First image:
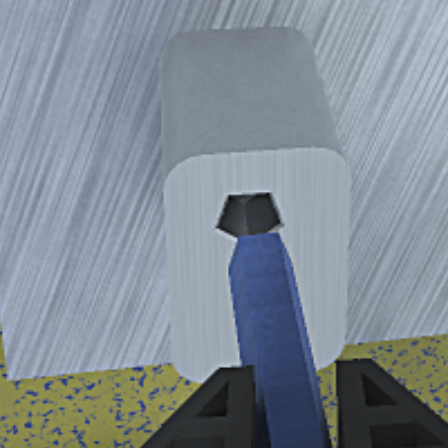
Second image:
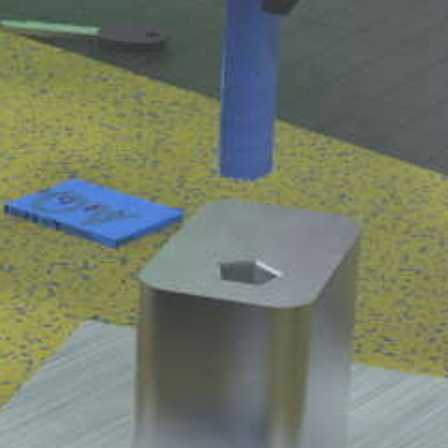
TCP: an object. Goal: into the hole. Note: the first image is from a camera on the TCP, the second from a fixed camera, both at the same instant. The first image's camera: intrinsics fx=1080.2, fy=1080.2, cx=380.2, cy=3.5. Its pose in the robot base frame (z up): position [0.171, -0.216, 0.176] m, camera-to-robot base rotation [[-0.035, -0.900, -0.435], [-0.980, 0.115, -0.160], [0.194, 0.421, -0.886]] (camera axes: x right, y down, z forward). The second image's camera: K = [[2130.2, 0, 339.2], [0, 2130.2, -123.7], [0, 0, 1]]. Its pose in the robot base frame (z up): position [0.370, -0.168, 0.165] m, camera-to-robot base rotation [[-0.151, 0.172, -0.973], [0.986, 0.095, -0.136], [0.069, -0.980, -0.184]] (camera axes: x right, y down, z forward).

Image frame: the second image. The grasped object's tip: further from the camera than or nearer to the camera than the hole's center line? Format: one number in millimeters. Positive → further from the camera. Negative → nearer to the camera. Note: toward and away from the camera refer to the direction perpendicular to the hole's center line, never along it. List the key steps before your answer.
The second image: tip at [242, 171], hole at [247, 272]
The first image: tip at [259, 256], hole at [249, 219]
Let g be the gap along the axis, d the offset away from the second image's camera, and s the offset to the right in the second image
s ≈ -1.6 mm
In the second image it looks 14.0 mm out along the axis: 0.93 g + 0.36 d = 14.0
In the first image it looks 4.8 mm out along the axis: 0.59 g + 0.8 d + 0.12 s = 4.8
Solving: g = 17.7 mm, d = -6.8 mm
So: -6.8
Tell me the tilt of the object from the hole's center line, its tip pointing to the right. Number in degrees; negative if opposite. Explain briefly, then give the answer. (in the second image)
Tip at [242, 171]
20 mm back along its center line: [248, 35]
If it were straight, that would be at [251, 35]
The difference has a component of 2.6 px to the left
At about 7.11 px/mm, that's 2.6 / 7.11 = 0.4 mm
Its rear end leans asin(0.4 / 20) = 1° that way, so its tip points to the right
So: 1
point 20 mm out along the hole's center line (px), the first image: [263, 313]
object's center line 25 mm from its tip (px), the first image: [286, 405]
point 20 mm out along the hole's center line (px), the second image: [255, 142]
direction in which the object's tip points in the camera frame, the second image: [-0.05, 0.98, 0.19]
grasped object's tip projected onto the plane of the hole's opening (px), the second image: [235, 289]
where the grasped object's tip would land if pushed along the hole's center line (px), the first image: [247, 176]
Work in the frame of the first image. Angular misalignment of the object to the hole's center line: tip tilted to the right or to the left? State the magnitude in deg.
left, 1 degree
